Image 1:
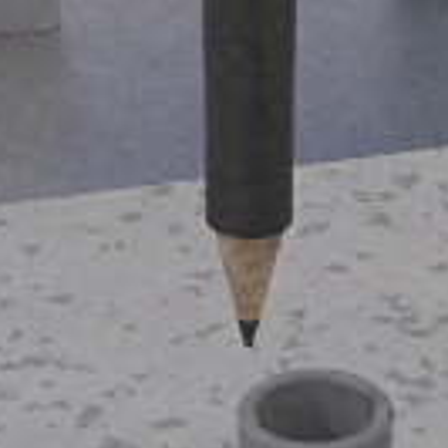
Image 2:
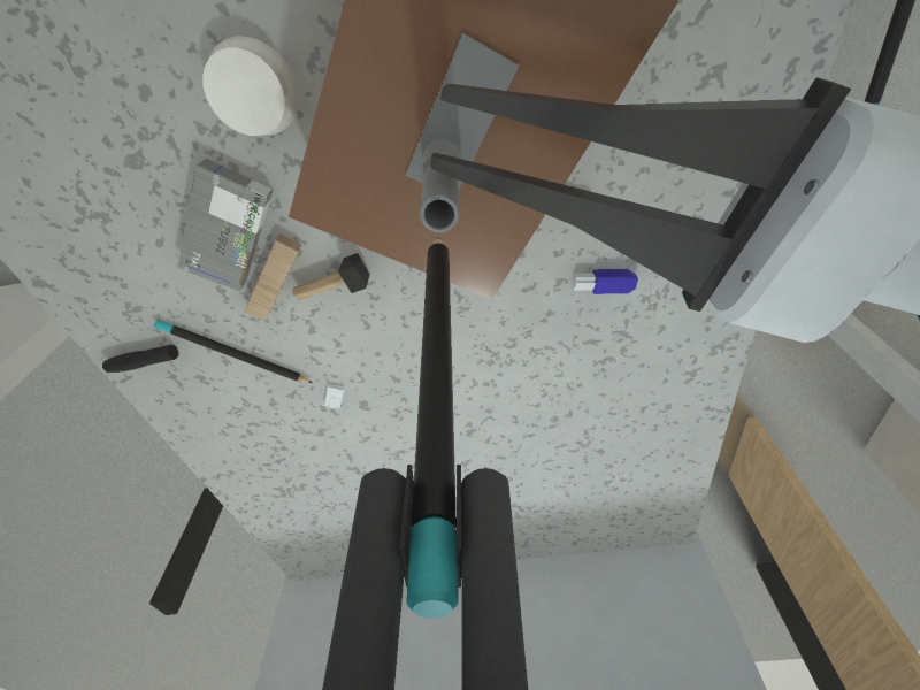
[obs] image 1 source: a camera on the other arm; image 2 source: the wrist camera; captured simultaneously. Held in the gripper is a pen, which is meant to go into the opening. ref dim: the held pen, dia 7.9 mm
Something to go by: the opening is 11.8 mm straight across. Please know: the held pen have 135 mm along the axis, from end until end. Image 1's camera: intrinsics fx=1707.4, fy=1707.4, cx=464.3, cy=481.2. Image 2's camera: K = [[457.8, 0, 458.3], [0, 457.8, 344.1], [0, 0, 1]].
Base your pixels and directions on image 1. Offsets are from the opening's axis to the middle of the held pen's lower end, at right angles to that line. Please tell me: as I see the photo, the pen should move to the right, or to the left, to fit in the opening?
To the right
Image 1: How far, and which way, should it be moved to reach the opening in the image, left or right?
6.2 mm right
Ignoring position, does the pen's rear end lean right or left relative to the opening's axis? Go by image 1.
right
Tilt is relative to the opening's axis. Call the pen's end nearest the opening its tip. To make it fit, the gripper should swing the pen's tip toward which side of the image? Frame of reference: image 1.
Right
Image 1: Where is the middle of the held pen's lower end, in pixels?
(248, 345)
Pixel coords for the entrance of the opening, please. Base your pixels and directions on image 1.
(315, 407)
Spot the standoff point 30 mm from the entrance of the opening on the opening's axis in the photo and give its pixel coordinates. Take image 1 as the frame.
(309, 120)
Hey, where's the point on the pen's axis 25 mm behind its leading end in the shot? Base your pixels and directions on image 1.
(249, 97)
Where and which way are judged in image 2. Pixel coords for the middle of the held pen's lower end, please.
(438, 238)
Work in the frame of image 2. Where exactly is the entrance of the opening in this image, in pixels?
(439, 214)
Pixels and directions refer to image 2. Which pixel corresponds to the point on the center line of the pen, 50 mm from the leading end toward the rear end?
(437, 306)
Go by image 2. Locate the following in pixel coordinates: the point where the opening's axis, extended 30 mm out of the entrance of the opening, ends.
(437, 251)
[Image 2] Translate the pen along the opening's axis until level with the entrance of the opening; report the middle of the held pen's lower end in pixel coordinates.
(438, 229)
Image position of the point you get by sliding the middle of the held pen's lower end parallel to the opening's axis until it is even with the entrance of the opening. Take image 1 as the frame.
(251, 410)
